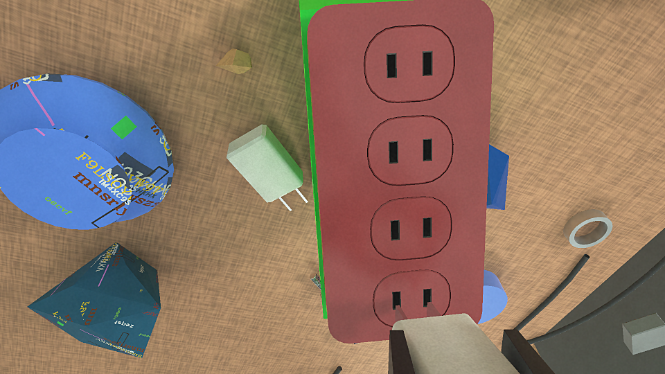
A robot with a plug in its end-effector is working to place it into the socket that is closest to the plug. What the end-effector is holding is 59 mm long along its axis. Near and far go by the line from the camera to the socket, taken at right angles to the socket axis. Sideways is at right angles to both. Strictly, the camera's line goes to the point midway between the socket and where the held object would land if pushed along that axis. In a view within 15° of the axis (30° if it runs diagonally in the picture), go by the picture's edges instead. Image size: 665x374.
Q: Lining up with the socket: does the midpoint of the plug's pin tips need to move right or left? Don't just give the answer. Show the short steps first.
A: Tip at [412, 310], socket at [412, 299]
Gap along the axis ≈ 10.4 mm
Pushed straight in, it lands at [406, 296]
Its miss has a component of 4.0 px left
Scale that way ≈ 2.46 px/mm
Offset = 4.0 / 2.46 = 1.6 mm
Answer: Right
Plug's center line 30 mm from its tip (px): [446, 361]
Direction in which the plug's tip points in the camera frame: [-0.18, -0.26, 0.95]
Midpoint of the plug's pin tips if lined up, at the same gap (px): [418, 313]
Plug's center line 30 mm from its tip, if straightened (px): [436, 362]
